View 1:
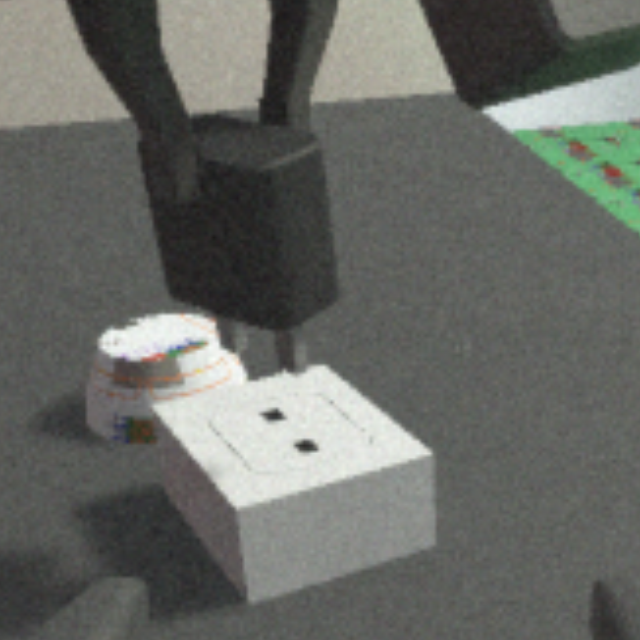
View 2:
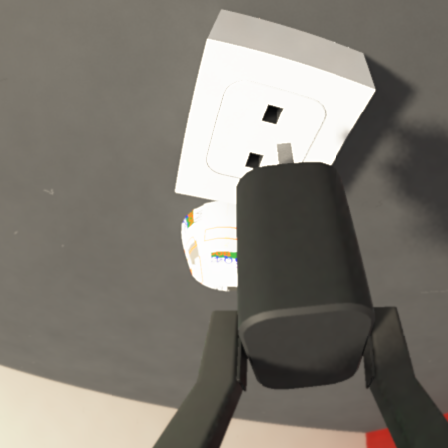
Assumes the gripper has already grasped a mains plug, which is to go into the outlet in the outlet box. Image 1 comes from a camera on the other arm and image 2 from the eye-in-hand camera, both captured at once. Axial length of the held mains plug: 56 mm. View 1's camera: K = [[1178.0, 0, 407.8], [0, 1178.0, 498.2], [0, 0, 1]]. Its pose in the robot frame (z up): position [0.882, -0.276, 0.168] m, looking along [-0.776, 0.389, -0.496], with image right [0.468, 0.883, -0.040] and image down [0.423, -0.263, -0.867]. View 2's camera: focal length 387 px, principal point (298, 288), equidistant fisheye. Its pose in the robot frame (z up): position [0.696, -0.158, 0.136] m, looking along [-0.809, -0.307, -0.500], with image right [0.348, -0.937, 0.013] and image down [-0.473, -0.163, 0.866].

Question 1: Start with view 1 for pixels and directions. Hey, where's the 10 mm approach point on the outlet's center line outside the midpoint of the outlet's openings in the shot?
(285, 396)
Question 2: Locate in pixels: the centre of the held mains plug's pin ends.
(263, 360)
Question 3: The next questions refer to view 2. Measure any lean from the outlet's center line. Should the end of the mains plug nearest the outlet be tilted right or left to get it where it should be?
right
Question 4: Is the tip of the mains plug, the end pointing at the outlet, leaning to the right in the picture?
No
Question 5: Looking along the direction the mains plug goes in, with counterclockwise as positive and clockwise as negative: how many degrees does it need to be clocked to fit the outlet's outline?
-21.7°
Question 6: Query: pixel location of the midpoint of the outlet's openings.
(262, 138)
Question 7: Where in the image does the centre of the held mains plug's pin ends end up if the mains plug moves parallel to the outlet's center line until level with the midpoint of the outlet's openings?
(286, 132)
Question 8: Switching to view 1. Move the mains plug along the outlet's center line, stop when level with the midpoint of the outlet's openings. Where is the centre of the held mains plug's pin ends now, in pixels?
(272, 444)
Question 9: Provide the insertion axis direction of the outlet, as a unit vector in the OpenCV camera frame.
[0.04, 0.87, 0.50]
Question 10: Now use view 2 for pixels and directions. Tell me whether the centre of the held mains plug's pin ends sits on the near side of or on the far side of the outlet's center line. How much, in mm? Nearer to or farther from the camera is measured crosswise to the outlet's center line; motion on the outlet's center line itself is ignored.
3 mm to the near side
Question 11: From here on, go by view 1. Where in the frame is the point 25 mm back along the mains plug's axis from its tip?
(248, 268)
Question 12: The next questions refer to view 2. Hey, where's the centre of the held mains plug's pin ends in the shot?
(285, 179)
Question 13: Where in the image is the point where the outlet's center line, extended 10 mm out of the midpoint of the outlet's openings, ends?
(260, 157)
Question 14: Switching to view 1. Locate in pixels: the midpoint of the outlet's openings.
(289, 430)
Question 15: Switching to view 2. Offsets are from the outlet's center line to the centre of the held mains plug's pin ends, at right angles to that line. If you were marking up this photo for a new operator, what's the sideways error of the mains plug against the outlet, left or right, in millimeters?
Right, 8 mm
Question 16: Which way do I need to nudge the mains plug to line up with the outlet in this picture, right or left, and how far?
Left, 8 mm
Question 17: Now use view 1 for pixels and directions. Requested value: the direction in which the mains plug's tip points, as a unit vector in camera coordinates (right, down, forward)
[0.08, 0.82, 0.57]
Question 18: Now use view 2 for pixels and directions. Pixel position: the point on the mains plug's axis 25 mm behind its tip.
(293, 244)
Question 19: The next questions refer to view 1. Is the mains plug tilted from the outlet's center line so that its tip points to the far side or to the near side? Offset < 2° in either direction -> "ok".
far side
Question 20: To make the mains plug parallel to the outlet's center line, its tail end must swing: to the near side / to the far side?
far side
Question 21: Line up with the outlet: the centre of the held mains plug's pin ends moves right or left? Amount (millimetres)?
5 mm right
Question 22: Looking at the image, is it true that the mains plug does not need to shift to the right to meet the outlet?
No
